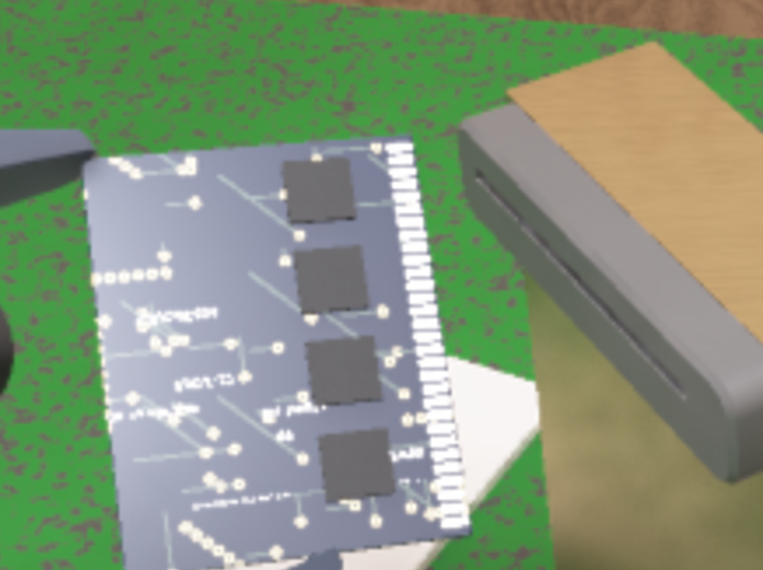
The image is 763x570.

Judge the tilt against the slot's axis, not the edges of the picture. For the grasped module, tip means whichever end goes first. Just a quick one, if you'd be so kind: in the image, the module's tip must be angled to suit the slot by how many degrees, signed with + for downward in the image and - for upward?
-15°

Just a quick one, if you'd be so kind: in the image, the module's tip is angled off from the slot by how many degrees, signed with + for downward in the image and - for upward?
+15°

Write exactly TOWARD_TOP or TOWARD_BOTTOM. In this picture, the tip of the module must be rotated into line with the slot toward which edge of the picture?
TOWARD_TOP

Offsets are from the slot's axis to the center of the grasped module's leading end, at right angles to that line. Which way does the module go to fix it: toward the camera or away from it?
Toward the camera, 16.2 mm.

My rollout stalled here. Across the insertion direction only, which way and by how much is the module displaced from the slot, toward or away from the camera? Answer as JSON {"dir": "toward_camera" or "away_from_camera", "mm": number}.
{"dir": "away_from_camera", "mm": 16.2}

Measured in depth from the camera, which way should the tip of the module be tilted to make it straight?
Away from the camera
